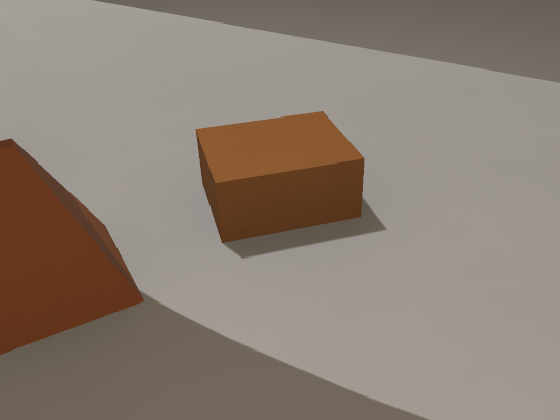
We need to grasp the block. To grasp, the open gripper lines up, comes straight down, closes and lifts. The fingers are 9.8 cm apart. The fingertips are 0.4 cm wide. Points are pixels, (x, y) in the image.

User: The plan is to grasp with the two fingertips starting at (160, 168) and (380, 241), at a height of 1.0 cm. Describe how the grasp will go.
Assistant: It slips out as the fingers close.
